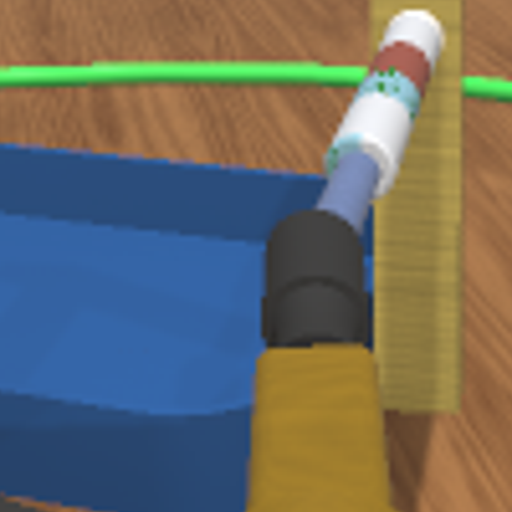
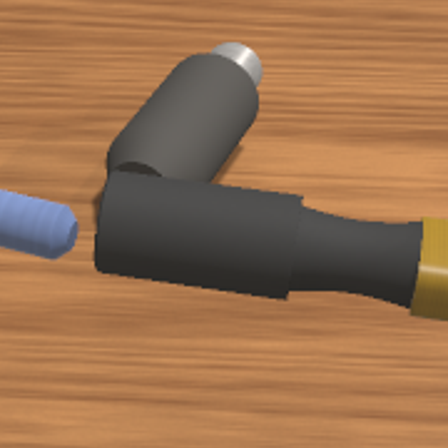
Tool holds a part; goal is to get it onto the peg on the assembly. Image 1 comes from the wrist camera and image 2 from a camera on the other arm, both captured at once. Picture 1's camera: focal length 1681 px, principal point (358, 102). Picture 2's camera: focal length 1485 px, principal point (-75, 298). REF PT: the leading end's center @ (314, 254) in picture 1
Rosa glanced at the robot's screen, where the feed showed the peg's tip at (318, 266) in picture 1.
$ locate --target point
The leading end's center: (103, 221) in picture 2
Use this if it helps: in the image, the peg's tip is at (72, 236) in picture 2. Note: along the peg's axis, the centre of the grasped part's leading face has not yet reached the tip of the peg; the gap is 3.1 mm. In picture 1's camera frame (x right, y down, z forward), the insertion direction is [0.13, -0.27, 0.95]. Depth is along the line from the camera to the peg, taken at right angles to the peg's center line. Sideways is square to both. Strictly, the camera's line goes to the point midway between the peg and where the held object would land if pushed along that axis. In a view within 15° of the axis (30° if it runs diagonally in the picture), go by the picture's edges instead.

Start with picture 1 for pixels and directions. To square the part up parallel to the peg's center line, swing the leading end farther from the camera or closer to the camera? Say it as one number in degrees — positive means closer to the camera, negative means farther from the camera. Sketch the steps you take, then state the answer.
Leading end at (314, 254)
50 mm back along its center line: (319, 501)
If it were straight, that would be at (207, 499)
The difference has a component of 38.2 px closer to the camera
At about 12.01 px/mm, that's 38.2 / 12.01 = 3.2 mm
Its tail end leans asin(3.2 / 50) = 4° that way, so its leading end points farther from the camera
Answer: 4

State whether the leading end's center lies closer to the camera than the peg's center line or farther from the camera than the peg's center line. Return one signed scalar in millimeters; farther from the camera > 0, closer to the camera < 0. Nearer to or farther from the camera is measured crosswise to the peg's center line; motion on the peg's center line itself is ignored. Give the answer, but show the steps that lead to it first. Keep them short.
Picture 1: leading end at (314, 254), peg at (318, 266)
Picture 2: leading end at (103, 221), peg at (72, 236)
Let g be the gap along the axis, d the offset away from picture 1's camera, and s the offset to the right in picture 1
s ≈ -0.9 mm
In picture 1 it looks -1.0 mm out along the axis: 0.4 g + 0.92 d + 0.01 s = -1.0
In picture 2 it looks 2.5 mm out along the axis: 0.96 g + 0.07 d + 0.28 s = 2.5
Solving: g = 3.0 mm, d = -2.4 mm
Answer: -2.4

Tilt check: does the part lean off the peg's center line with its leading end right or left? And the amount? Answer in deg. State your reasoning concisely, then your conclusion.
Leading end at (314, 254)
50 mm back along its center line: (319, 501)
If it were straight, that would be at (207, 499)
The difference has a component of 103.7 px right
At about 13.66 px/mm, that's 103.7 / 13.66 = 7.6 mm
Its tail end leans asin(7.6 / 50) = 9° that way, so its leading end points left
Answer: left, 9°

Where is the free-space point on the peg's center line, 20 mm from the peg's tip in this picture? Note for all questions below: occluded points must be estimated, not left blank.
(285, 346)

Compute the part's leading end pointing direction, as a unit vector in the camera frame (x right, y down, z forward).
[-0.03, -0.27, 0.96]

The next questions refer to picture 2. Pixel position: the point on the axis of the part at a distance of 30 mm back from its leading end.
(424, 266)

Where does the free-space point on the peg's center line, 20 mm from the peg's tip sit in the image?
(271, 285)

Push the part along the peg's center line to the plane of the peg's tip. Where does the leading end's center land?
(74, 214)

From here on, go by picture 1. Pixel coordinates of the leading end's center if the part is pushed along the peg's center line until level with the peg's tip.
(318, 243)

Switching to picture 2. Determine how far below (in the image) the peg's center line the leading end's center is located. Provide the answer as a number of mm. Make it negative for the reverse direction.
-2.1

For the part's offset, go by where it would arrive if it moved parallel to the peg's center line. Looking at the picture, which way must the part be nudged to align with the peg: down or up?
Down

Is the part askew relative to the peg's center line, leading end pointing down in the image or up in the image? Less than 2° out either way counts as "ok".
down

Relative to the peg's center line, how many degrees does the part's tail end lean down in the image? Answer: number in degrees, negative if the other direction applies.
-6
